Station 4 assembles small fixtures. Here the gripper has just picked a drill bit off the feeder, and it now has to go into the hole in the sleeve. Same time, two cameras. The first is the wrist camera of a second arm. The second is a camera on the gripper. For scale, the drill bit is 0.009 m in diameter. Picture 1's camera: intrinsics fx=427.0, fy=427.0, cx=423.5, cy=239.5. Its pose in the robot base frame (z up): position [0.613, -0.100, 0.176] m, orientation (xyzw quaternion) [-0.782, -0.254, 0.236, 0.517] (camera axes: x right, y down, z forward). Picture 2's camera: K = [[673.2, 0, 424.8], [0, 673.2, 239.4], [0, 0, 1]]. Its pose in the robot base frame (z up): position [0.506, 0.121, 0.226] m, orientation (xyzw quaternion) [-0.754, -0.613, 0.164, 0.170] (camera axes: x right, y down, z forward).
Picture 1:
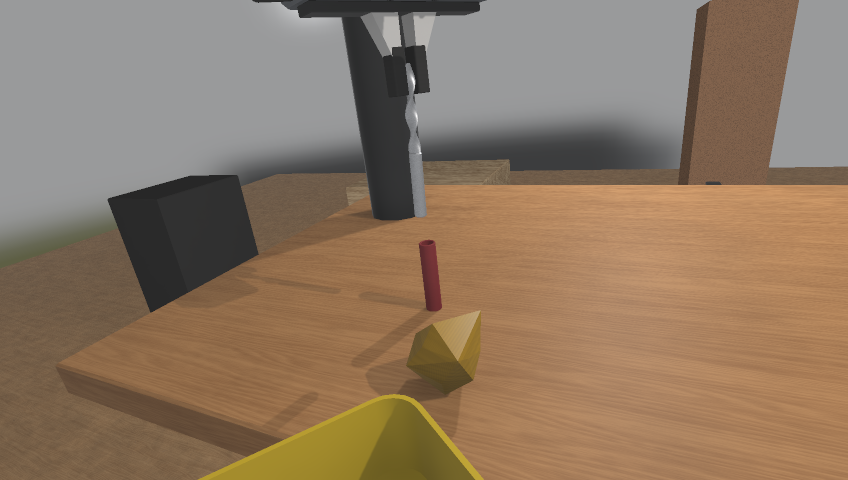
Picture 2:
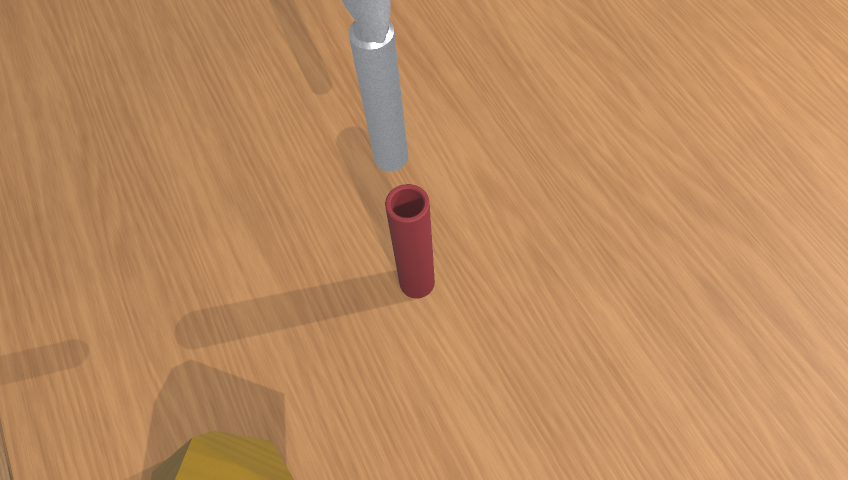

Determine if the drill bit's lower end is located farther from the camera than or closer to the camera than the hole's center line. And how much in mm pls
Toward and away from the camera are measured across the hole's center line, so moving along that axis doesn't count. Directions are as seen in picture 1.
1.5 mm closer

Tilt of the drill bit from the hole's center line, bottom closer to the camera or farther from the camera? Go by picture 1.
farther

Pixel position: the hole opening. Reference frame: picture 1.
(426, 242)

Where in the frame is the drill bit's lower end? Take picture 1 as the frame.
(420, 216)

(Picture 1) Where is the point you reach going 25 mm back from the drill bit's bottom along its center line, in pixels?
(417, 183)

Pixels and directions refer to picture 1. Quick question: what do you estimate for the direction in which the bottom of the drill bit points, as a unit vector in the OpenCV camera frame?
[0.08, 0.92, 0.38]

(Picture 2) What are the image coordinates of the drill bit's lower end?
(391, 158)

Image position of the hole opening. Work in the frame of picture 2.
(407, 202)

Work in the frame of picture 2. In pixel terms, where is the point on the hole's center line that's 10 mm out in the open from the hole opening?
(404, 184)

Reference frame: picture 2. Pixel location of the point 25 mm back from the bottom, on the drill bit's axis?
(382, 99)

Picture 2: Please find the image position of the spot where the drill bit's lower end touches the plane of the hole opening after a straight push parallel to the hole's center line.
(397, 201)

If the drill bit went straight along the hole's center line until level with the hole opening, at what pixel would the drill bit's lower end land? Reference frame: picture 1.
(424, 243)

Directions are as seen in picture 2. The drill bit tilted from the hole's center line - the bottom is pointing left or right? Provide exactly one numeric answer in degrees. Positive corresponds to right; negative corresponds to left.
0

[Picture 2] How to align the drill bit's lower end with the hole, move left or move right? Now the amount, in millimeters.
2.7 mm right
